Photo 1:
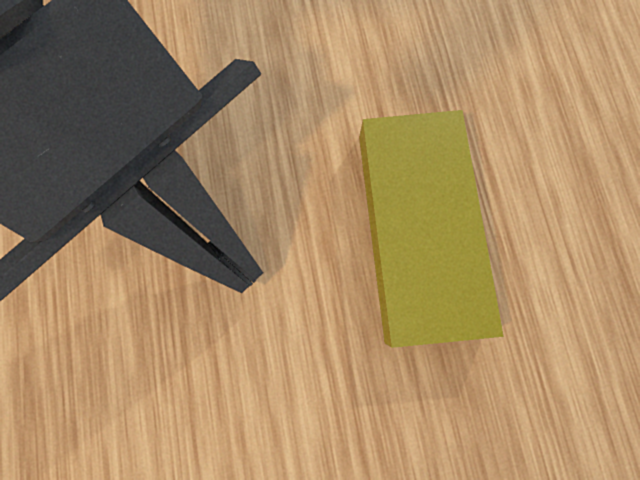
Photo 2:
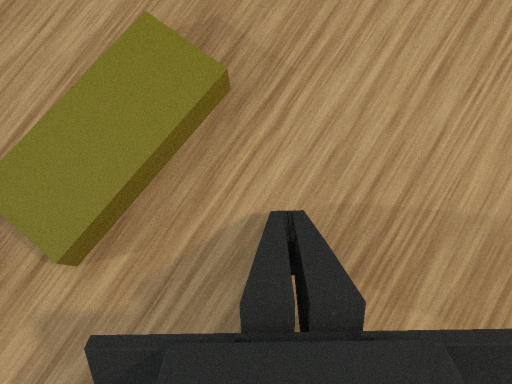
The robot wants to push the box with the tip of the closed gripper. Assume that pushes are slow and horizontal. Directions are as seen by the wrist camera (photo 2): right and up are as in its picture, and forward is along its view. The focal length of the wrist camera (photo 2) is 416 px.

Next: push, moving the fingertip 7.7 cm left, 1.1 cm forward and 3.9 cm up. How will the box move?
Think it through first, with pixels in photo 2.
The push goes from [286, 226] to [124, 144].
In photo 2, it goes mostly left.
The center of mass is at [111, 135].
The push's line passes through the center of mass.
Pushing left, through the center of mass, slides it with almost no turn.
Answer: It slides along with almost no turn.

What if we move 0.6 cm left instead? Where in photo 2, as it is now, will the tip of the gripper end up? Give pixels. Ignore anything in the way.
[273, 226]

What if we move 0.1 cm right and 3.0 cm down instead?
[289, 292]
